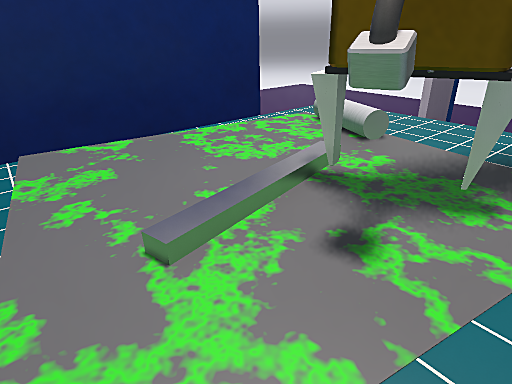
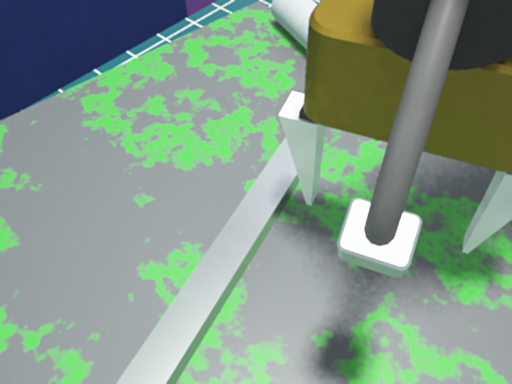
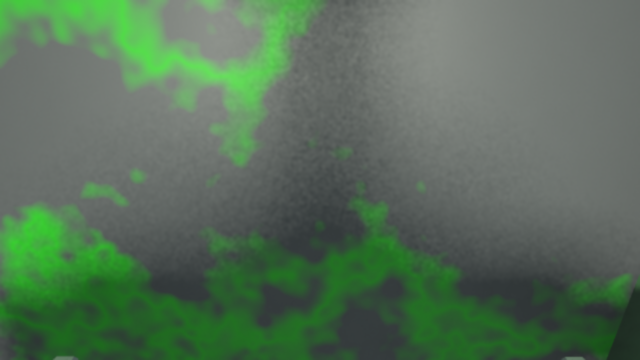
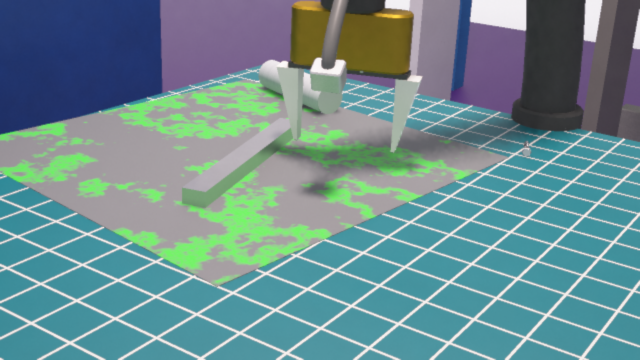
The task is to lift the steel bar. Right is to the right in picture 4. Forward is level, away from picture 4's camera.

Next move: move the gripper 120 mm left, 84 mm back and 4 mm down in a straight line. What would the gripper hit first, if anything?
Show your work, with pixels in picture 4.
Path of the gripper's tip: (344, 144) to (228, 170)
Height above the table: 15 mm to 11 mm
After 30 mm, a finger hits the steel bar at (275, 139).
Answer: The steel bar
